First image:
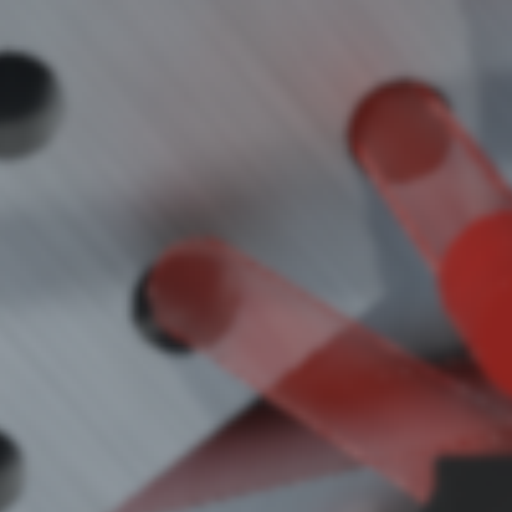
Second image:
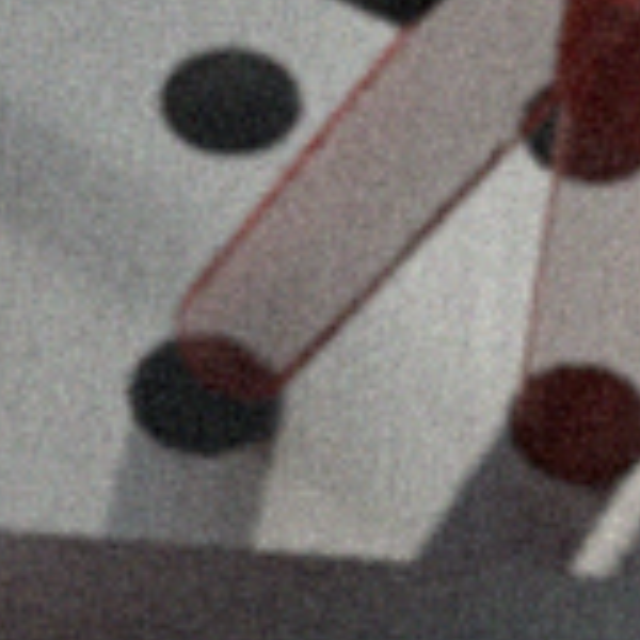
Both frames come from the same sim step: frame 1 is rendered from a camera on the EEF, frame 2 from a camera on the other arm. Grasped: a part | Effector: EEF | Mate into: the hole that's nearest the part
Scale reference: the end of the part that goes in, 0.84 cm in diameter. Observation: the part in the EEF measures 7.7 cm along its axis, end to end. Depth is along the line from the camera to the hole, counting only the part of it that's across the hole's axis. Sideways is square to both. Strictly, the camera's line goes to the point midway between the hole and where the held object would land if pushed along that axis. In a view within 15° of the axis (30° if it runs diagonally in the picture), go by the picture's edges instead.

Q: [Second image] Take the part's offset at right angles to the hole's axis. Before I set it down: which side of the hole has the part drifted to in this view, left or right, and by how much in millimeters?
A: Right, 1.9 millimeters
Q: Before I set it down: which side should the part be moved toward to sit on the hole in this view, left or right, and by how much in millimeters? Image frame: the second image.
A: Left, 1.9 millimeters
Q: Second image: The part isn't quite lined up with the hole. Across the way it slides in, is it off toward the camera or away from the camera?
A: away
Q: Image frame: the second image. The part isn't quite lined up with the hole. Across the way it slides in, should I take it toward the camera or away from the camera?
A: toward
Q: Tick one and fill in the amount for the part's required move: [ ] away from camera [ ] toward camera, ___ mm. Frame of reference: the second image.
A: Toward camera, 2.4 mm
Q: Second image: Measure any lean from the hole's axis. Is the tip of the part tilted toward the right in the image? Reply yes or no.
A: no
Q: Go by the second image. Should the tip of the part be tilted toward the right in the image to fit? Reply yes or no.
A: yes
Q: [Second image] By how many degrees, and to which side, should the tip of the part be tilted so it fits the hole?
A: 16.3° to the right
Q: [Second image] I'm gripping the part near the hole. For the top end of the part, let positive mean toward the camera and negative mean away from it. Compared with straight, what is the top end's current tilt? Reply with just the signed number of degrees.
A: 14.9
